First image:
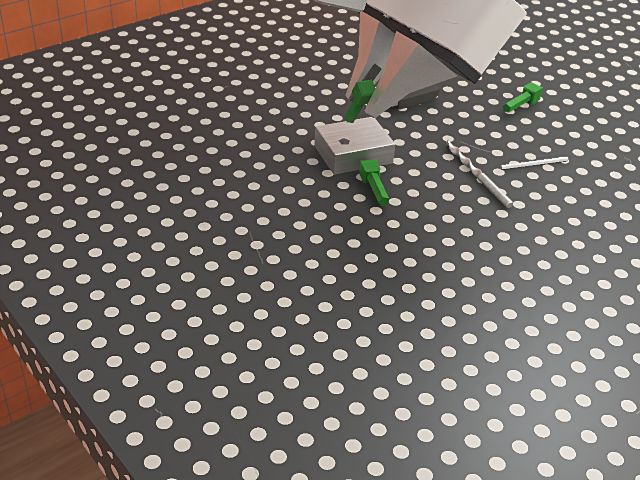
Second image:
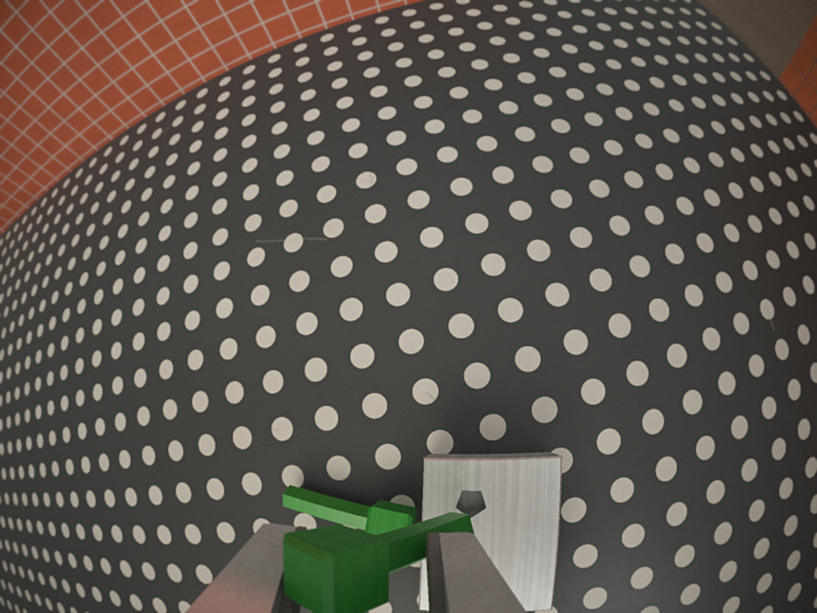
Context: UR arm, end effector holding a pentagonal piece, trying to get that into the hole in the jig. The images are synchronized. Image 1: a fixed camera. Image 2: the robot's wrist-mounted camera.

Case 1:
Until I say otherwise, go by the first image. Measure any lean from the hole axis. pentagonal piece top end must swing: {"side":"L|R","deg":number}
{"side":"L","deg":13.3}
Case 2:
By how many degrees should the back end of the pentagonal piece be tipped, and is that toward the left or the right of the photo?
13.3°, toward the left.
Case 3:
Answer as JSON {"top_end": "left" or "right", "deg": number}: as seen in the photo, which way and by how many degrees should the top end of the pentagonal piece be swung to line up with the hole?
{"top_end": "left", "deg": 13.3}
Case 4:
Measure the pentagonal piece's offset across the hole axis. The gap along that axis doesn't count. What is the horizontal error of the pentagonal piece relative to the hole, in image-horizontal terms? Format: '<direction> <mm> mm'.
right 2.1 mm
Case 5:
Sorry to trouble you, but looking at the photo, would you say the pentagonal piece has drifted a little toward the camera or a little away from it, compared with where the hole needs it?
toward
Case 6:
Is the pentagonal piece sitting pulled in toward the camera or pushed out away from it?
Pulled in toward the camera, 1.3 mm.
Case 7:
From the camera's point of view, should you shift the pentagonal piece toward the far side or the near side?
The far side
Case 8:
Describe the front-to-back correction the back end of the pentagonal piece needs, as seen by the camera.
Leaning away from the camera
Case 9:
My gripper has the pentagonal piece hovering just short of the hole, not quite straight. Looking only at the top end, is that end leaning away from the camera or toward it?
Toward the camera.
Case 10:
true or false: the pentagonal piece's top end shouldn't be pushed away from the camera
false
